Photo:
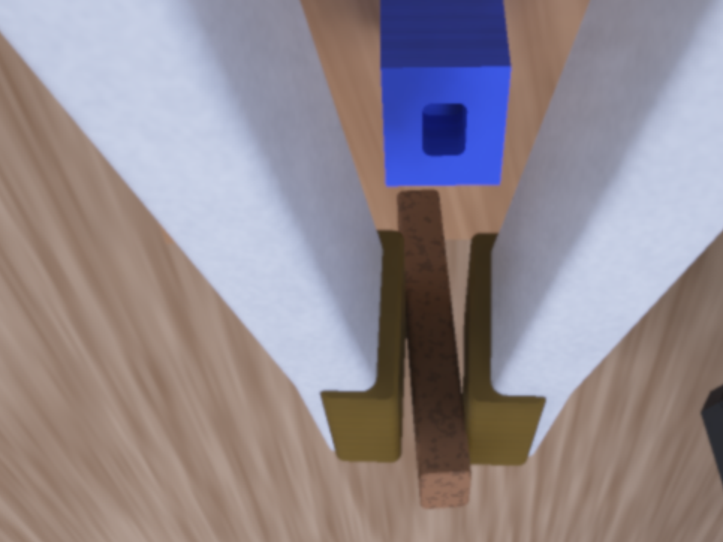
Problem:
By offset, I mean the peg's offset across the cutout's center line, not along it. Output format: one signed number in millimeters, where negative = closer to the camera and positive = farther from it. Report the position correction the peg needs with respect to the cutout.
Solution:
2.0

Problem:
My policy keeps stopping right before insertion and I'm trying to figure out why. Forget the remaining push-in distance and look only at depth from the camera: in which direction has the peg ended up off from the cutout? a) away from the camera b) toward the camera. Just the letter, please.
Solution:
b

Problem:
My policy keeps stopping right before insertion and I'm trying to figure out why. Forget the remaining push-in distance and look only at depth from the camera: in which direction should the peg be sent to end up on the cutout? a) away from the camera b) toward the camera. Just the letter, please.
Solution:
a

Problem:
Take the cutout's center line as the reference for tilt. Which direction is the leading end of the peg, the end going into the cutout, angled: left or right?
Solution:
left

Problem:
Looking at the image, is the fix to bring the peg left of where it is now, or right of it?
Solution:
The fix is to bring it right.

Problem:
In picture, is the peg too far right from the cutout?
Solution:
No
